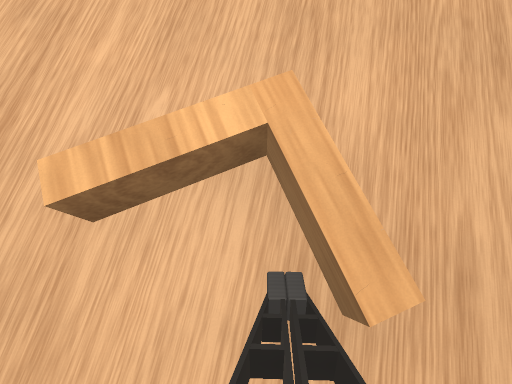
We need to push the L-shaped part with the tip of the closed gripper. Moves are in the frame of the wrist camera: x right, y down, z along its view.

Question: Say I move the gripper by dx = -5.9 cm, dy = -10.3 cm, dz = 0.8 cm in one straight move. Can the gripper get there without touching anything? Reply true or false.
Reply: false

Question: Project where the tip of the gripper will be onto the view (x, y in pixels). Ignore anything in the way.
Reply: [157, 59]

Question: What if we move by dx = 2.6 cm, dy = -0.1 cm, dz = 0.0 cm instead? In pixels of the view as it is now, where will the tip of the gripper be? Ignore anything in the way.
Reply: [342, 278]

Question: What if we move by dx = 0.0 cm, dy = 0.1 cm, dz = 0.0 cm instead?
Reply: [284, 283]

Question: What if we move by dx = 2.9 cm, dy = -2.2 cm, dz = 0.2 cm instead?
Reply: [346, 231]
